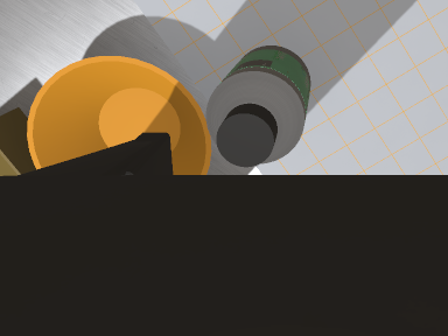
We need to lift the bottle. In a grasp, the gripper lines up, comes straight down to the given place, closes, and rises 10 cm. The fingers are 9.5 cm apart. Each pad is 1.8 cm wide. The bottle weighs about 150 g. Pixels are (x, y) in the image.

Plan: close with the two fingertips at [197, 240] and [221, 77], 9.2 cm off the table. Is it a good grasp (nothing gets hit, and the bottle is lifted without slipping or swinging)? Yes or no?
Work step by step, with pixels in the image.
Way in: clear.
The fingers overlap it by 1.7 cm from their tips.
They meet a corner or a slope.
That's too steep for friction to hold.
Answer: No
